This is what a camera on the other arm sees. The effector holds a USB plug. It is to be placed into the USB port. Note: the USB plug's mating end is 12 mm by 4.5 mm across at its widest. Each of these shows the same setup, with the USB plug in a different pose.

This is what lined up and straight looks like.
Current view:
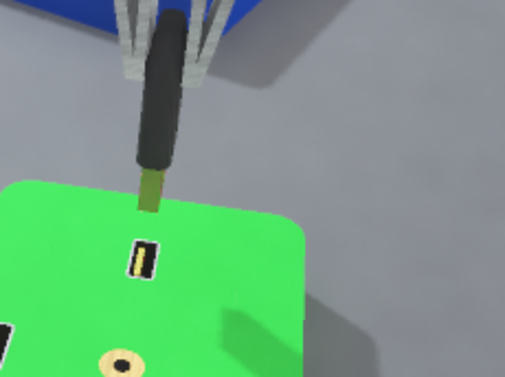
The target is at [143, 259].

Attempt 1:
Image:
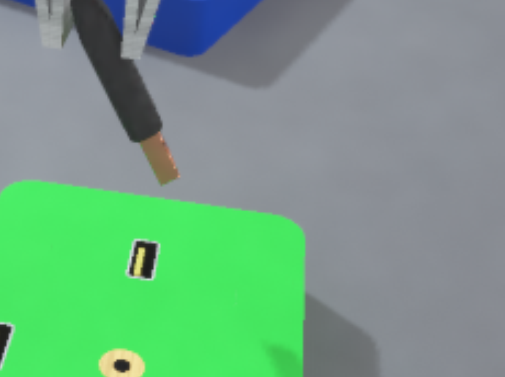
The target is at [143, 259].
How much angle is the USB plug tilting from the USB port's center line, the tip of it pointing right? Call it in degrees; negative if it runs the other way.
29
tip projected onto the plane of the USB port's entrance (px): [153, 263]
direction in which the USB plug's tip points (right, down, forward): [0.44, 0.71, 0.55]
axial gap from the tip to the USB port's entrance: 26 mm

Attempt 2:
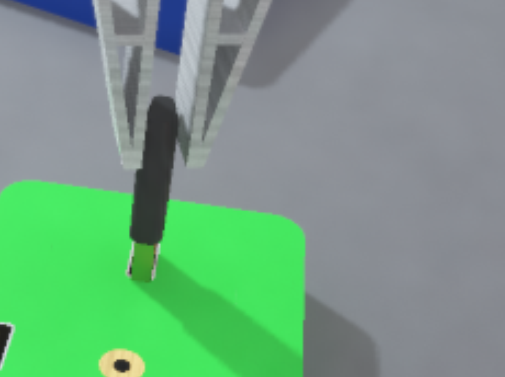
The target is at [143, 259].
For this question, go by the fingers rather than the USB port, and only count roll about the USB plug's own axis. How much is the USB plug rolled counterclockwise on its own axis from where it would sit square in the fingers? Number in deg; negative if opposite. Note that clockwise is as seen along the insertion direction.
-15
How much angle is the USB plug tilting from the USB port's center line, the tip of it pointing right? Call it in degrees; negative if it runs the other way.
0
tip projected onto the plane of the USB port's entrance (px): [143, 265]
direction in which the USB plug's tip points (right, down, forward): [-0.04, 0.73, 0.68]
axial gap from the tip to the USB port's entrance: 0 mm

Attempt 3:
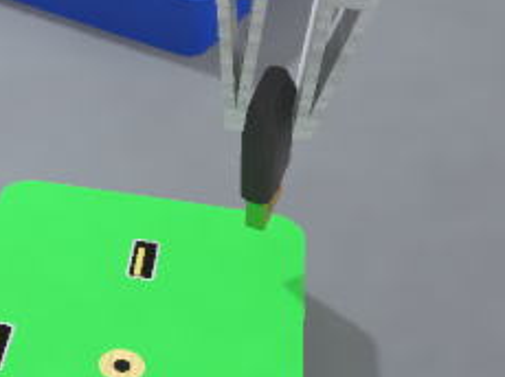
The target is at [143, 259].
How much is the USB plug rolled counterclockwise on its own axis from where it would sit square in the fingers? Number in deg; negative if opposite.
-15
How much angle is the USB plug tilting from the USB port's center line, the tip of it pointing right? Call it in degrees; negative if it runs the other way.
6
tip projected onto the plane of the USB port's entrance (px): [256, 243]
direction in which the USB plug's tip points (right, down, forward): [0.14, 0.50, 0.85]
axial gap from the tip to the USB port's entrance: 10 mm

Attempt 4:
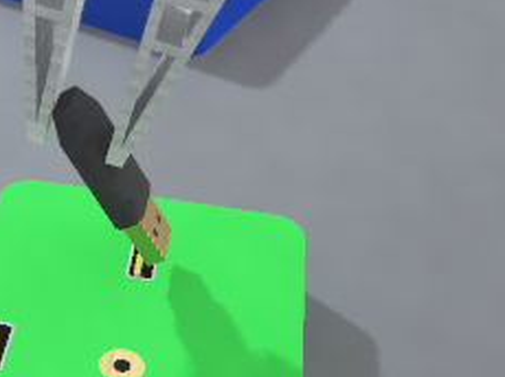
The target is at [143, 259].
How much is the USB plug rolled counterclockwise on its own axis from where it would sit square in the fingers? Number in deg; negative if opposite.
0
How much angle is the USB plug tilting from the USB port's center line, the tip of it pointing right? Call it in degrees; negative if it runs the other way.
34
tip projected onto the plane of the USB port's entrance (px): [157, 266]
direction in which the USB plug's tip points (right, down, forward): [0.52, 0.70, 0.49]
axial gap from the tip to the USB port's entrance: 6 mm
